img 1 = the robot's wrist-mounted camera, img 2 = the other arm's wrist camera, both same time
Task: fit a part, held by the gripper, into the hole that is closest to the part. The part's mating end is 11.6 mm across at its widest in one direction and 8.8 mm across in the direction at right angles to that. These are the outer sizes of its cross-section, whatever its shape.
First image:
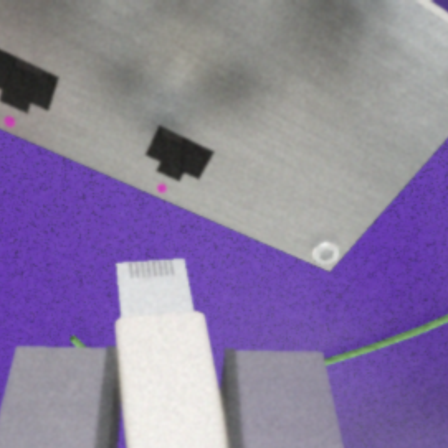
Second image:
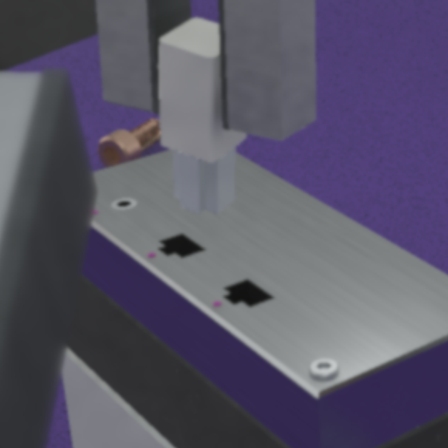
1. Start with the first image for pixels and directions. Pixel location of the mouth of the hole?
(179, 153)
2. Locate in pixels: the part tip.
(150, 273)
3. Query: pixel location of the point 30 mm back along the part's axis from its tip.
(170, 418)
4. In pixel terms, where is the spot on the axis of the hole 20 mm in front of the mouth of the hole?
(177, 215)
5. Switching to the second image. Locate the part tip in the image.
(204, 199)
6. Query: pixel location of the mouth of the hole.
(248, 292)
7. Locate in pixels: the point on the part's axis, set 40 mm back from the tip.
(203, 38)
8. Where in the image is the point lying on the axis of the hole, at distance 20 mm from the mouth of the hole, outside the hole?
(243, 215)
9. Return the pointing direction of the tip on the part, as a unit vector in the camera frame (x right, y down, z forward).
[-0.09, 0.84, 0.54]
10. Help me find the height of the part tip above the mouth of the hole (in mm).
26.6 mm
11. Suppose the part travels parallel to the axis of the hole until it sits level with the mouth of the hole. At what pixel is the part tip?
(213, 304)
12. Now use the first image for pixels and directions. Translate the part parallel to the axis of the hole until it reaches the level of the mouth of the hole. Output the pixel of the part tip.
(157, 188)
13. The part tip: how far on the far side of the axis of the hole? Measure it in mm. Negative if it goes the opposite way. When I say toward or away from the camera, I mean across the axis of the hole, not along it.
+8.1
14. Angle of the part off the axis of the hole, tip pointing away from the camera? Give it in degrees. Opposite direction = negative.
-4
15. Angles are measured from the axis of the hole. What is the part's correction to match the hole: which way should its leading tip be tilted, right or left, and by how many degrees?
Right, 9 degrees
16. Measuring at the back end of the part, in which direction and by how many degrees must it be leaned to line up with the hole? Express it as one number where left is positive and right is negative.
+9°
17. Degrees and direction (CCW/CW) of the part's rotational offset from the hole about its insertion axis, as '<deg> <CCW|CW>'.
24 CCW
